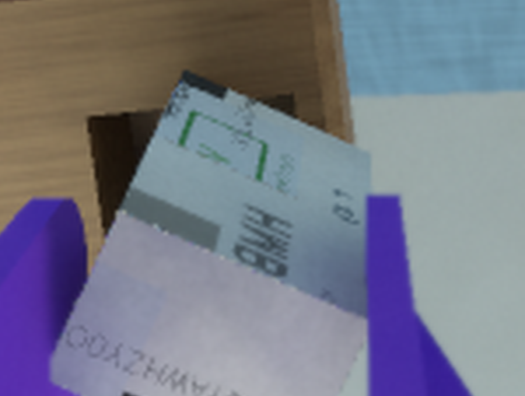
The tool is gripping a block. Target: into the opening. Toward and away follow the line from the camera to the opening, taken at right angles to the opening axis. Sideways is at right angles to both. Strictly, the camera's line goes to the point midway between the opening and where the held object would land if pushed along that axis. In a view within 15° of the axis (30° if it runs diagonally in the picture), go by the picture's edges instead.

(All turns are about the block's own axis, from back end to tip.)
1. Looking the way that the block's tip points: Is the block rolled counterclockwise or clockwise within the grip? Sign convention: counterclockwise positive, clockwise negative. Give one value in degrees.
-26

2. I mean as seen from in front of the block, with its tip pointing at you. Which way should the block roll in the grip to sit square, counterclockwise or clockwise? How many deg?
clockwise, 26°
